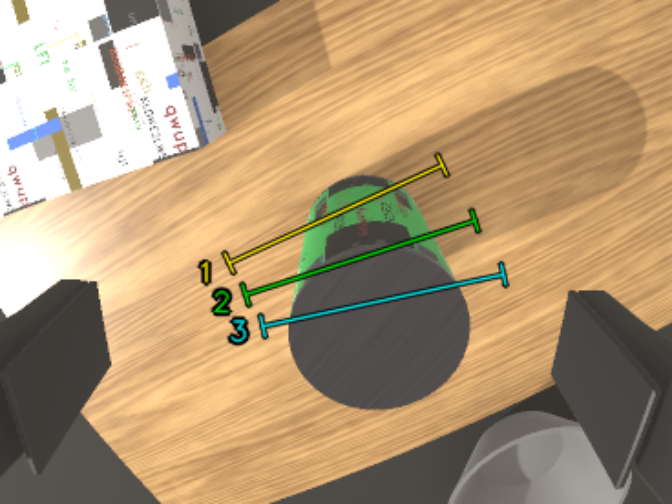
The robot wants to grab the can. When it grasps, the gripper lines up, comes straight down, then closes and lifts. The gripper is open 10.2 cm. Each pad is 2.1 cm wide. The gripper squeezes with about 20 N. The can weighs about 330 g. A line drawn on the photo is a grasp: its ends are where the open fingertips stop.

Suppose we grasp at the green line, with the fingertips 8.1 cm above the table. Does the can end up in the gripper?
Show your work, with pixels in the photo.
Open fingertips: [245, 294] and [474, 220]
Way in: clear.
The fingers overlap it by 4.1 cm from their tips.
Width at the pads: 6.4 cm
Once gripped, the pads press on it about 10° from head-on.
Weight: about 330 g
Center of mass: [370, 272], 1.6 cm horizontally from the middle of where it's gripped
The pads can hold that.
Answer: Yes
